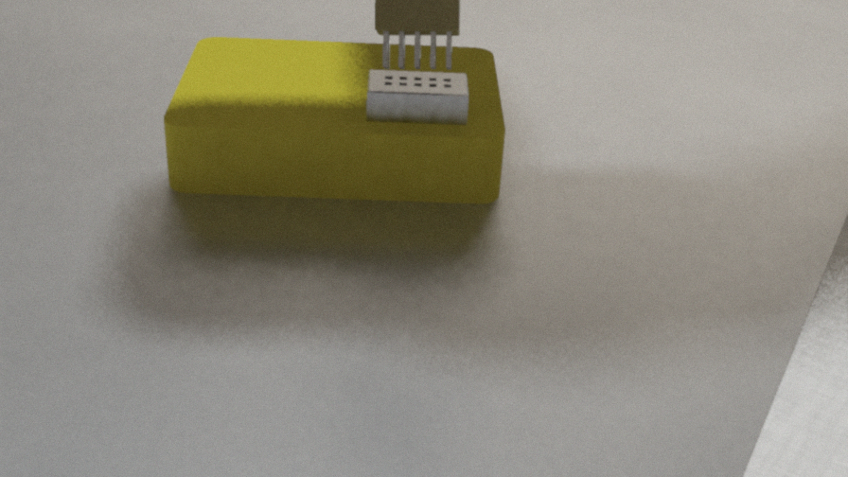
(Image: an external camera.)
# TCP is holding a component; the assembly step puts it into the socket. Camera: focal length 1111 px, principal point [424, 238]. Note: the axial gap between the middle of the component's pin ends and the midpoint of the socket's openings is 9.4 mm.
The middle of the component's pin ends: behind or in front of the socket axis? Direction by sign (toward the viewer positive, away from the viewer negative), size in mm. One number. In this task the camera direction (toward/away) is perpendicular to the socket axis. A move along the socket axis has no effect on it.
14.2
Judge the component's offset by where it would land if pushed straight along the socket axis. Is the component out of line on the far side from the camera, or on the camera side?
On the camera side, 14.2 mm.
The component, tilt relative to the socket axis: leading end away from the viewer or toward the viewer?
toward
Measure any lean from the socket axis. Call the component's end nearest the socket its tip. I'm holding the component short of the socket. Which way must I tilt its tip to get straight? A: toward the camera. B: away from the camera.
B
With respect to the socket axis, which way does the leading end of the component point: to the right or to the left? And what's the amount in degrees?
2° right
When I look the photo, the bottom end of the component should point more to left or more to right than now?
left
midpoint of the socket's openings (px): [418, 81]
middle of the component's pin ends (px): [417, 67]
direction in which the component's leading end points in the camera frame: [-0.01, 1.00, 0.04]
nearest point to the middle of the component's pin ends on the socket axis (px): [419, 44]
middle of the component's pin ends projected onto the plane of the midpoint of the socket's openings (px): [415, 106]
